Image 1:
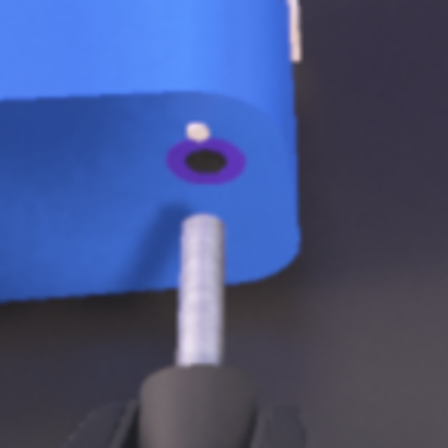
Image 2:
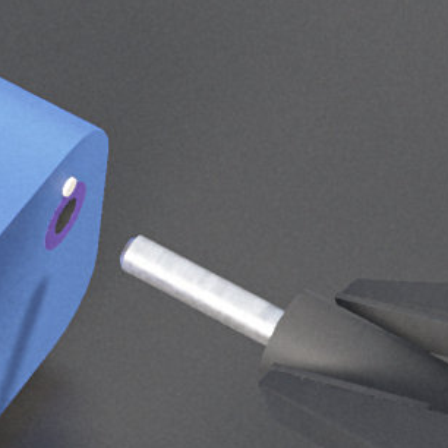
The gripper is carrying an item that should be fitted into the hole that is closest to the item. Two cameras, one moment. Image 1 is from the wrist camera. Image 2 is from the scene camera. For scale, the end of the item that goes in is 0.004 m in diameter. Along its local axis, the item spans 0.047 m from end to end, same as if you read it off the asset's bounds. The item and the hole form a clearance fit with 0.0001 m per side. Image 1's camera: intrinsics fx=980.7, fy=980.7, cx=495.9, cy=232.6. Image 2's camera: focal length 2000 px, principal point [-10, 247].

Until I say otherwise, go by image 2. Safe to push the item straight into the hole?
Yes. It's lined up and straight, so guide it straight in.
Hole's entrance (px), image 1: [206, 161]
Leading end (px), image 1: [204, 222]
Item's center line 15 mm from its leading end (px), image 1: [200, 358]
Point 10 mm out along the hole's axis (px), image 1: [204, 242]
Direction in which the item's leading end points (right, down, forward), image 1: [-0.14, -0.82, 0.55]
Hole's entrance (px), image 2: [65, 215]
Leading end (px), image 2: [127, 249]
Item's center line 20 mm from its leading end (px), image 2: [300, 341]
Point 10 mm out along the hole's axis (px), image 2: [148, 260]
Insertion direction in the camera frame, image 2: [-0.83, -0.45, 0.31]
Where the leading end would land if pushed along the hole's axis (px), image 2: [64, 216]
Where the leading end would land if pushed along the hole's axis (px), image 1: [205, 162]
